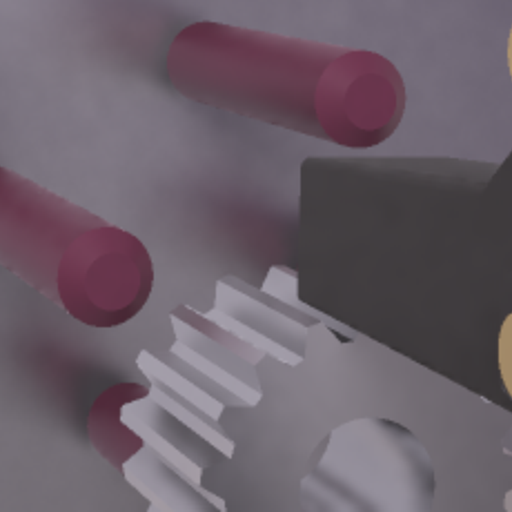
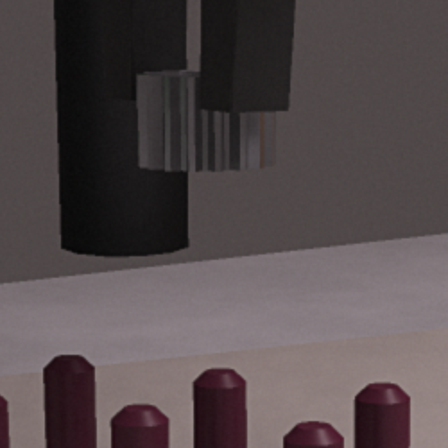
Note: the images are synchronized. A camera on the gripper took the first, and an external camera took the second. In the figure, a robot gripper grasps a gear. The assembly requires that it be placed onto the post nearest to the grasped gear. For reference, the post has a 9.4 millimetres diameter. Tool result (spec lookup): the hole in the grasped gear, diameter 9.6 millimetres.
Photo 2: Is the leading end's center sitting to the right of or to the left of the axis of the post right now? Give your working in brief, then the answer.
Leading end at (207, 164), post at (219, 371)
Gap along the axis ≈ 35.3 mm
Pushed straight on, it lands at (209, 367)
Its miss has a component of 10.4 px to the left
Scale that way ≈ 5.76 px/mm
Offset = 10.4 / 5.76 = 1.8 mm
Answer: left
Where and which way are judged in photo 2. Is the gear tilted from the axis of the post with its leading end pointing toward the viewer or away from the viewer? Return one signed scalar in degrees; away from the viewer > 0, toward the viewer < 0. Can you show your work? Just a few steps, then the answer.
If it were straight, the gear would be seen about 84° from end-on
It's seen about 84° from end-on
Its rear end leans 84 - 84 = 0°
Answer: 0
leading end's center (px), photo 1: (271, 425)
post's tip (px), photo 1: (112, 281)
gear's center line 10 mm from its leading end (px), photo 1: (332, 466)
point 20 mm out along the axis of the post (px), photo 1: (193, 332)
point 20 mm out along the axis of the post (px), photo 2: (218, 256)
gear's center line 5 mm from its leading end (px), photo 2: (206, 134)
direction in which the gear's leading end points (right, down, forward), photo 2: [0.01, 0.97, 0.25]
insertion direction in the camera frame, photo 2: [0.01, 0.97, 0.25]
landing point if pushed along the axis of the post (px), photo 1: (112, 317)
